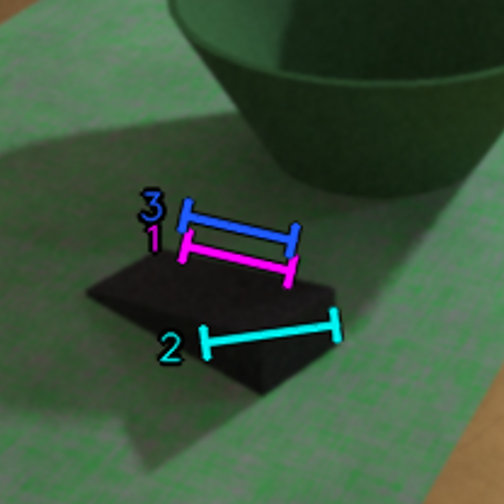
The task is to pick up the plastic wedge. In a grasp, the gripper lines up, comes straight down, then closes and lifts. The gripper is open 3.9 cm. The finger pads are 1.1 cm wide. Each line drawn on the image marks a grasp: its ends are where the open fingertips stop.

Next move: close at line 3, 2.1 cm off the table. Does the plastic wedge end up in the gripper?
No.
